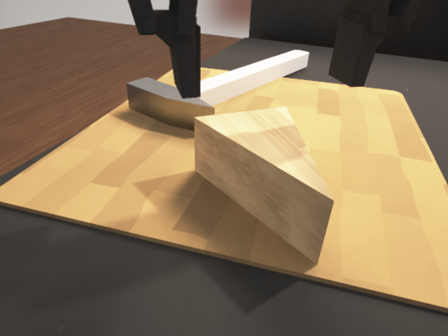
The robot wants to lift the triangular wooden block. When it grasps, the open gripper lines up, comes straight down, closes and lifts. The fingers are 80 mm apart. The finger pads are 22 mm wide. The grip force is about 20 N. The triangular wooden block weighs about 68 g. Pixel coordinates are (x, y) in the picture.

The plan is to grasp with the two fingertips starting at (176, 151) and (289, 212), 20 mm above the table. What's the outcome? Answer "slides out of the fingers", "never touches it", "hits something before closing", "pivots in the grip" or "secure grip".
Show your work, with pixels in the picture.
Way in: a finger hits the triangular wooden block at (297, 179).
Answer: hits something before closing
